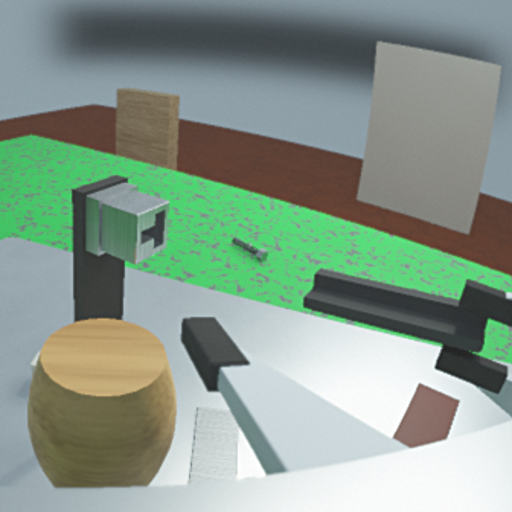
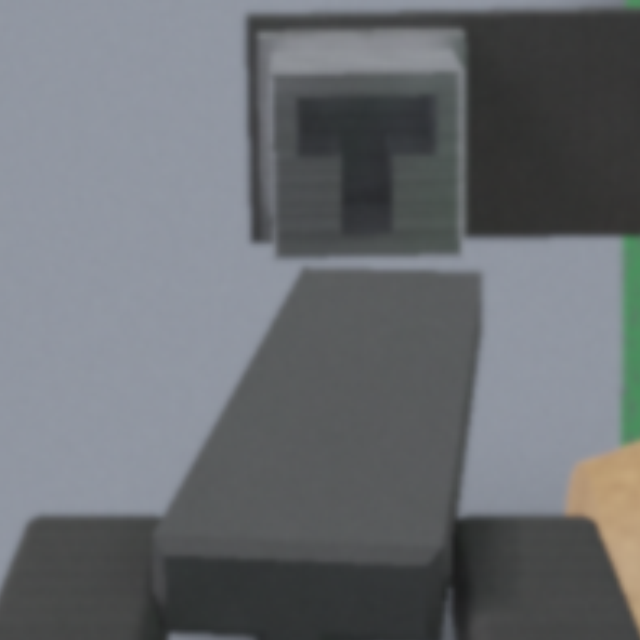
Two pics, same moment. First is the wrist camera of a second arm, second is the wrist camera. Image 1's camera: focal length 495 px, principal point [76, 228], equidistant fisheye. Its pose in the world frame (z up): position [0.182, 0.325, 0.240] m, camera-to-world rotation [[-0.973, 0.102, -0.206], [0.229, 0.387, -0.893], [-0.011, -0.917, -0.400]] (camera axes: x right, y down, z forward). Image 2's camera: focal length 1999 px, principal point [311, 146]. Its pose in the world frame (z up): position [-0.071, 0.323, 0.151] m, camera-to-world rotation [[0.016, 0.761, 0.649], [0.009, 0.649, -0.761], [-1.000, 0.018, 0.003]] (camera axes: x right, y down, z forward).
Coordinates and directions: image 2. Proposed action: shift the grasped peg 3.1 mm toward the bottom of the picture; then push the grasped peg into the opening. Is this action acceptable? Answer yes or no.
No. That move goes the wrong way. Swing the grasped peg's tail end 7 degrees right, pivoting on its leading end. Shift the grasped peg 3.1 mm toward the top of the picture. Then push it straight in.

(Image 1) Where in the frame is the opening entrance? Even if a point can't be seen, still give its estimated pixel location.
[152, 232]

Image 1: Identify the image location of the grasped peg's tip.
[309, 293]

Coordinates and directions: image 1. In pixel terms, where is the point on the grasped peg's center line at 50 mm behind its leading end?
[431, 323]

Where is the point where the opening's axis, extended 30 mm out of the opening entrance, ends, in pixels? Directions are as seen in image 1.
[206, 251]

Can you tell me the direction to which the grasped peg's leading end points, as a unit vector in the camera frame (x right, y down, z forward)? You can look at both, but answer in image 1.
[-0.70, -0.17, 0.69]

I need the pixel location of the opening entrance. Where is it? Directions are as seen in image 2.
[367, 165]

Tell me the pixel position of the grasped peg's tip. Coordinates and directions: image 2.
[392, 354]

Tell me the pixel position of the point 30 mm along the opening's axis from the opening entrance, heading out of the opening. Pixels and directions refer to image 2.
[374, 210]

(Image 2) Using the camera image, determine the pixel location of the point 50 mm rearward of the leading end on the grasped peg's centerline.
[334, 549]

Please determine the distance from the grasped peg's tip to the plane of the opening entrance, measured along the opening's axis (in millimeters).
80.9 mm

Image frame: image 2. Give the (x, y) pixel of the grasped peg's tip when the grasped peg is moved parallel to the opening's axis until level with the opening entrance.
[367, 189]

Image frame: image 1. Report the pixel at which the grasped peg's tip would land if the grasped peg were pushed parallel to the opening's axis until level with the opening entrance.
[148, 234]

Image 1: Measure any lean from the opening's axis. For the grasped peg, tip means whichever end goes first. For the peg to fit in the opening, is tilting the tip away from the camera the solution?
No

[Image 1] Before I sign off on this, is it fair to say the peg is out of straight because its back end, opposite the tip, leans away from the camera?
No

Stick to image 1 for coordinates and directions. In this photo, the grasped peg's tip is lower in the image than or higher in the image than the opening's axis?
lower
